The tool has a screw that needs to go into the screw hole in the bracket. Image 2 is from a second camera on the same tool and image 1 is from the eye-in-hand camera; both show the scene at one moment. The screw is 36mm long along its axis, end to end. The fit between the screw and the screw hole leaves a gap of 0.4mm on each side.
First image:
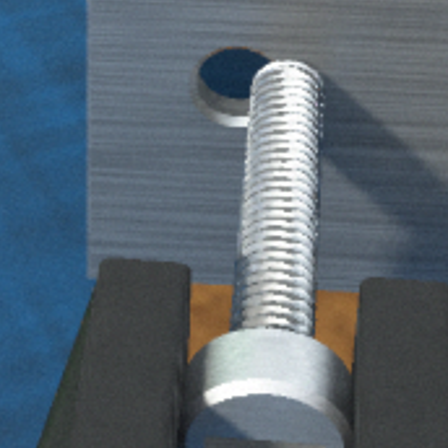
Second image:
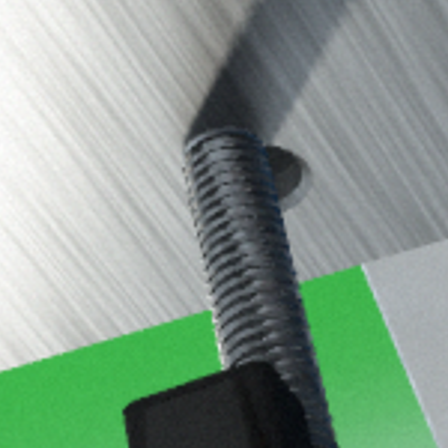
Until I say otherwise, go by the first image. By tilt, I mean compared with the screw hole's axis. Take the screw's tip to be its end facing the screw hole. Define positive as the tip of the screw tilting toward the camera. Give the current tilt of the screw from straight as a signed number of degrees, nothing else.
4

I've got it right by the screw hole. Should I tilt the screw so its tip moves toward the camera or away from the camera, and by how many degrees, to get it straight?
Tip away from the camera, 4°

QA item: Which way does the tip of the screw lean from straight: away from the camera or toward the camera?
The tip leans 4° toward the camera.

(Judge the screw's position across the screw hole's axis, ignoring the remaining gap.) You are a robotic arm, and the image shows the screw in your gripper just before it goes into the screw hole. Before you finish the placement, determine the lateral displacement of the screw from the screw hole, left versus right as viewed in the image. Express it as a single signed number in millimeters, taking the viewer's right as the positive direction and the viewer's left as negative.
+4.0 mm

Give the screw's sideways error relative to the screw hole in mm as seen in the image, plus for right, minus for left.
+4.0 mm

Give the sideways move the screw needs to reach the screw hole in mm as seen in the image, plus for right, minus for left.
-4.0 mm
